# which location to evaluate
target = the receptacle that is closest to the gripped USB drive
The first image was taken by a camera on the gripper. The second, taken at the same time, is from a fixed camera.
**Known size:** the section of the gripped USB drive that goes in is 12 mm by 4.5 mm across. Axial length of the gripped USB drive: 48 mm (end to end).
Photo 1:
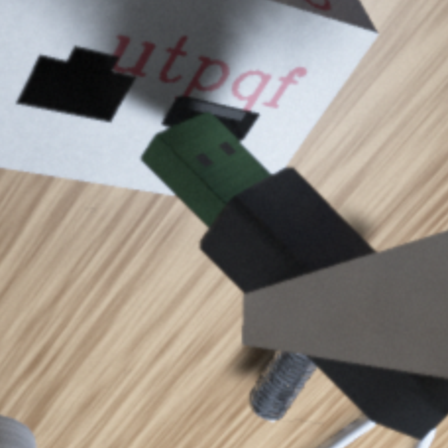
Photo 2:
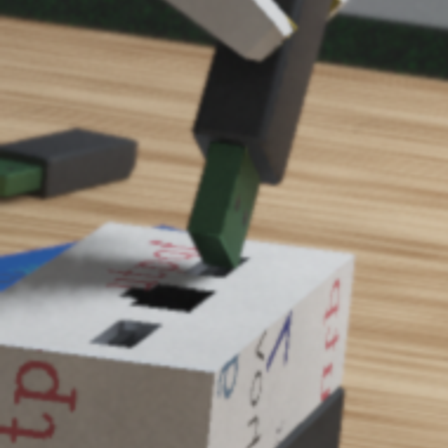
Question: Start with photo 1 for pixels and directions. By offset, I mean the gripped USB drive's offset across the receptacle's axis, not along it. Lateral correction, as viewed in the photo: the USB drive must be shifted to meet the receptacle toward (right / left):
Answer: Right
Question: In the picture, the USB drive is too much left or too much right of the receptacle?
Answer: Too much left
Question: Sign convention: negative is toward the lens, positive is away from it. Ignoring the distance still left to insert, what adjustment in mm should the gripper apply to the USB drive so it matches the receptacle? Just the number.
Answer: 4.1
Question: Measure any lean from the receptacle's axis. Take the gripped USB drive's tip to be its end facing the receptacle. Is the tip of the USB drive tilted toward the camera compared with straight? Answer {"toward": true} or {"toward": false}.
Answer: {"toward": true}
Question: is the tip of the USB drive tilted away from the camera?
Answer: no
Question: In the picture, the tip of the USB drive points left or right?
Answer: left
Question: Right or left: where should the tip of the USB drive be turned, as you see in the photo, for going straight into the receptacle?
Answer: right
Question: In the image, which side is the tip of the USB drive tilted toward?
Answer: Left
